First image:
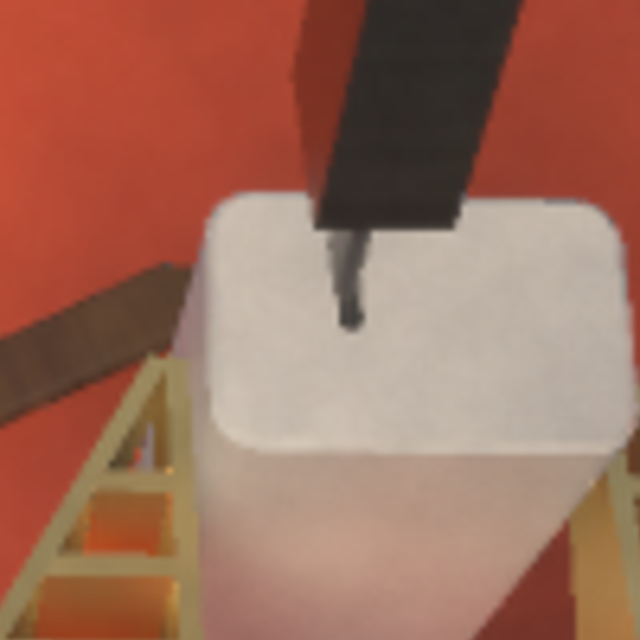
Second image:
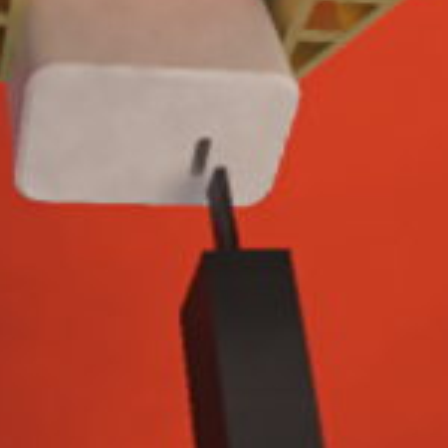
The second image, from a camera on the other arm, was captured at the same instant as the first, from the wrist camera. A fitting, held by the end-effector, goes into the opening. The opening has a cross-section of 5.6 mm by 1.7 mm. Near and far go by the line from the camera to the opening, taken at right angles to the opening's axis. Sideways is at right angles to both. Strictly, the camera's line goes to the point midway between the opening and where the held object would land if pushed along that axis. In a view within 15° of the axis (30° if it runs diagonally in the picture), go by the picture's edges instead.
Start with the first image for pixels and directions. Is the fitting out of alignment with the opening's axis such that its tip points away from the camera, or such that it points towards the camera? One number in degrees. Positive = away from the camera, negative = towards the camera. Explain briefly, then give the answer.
If it were straight, the fitting would be seen about 27° from end-on
It's seen about 38° from end-on
Its tail end leans 38 - 27 = 11° away from the camera, so its tip points towards the camera
So: -11
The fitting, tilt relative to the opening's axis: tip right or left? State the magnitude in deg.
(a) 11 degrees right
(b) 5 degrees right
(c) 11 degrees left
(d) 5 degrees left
b
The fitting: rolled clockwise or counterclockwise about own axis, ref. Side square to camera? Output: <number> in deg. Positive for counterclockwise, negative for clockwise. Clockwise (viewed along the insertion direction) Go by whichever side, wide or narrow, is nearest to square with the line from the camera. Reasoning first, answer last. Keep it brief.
Across its tip, its midline runs from (330, 269) to (352, 269)
Square to the camera, that would run from (330, 266) to (352, 272)
So it's rolled about 18° counterclockwise
So: 18
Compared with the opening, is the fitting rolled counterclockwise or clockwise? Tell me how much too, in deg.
2 degrees counterclockwise
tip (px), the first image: (341, 269)
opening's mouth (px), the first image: (349, 292)
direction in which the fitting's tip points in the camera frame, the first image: [-0.02, 0.67, 0.74]
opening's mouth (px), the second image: (200, 157)
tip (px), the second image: (216, 180)
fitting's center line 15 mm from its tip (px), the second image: (236, 306)
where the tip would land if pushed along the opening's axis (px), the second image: (210, 158)
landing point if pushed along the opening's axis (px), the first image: (332, 291)
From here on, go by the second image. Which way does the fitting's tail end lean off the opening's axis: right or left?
left
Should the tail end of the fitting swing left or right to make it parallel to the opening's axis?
right
